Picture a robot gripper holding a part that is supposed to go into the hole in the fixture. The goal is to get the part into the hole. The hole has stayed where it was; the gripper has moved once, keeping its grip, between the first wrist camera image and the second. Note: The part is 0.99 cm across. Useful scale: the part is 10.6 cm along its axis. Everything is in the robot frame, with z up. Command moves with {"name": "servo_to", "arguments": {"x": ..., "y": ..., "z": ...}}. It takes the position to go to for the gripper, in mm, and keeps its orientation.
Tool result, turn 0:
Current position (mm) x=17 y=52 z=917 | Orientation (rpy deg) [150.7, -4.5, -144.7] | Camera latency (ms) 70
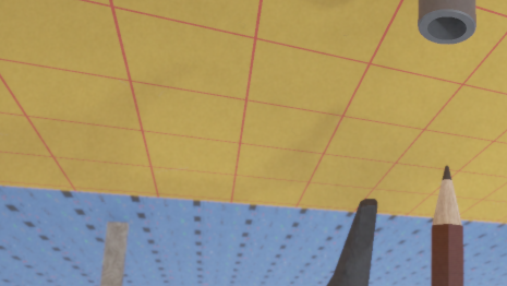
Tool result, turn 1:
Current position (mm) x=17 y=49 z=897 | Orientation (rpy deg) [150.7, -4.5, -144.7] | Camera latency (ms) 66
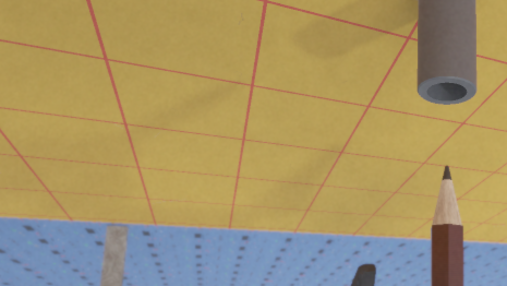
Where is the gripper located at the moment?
x=17 y=49 z=897
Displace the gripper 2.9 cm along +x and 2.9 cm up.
{"name": "servo_to", "arguments": {"x": 46, "y": 49, "z": 926}}
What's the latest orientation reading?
[150.7, -4.5, -144.7]
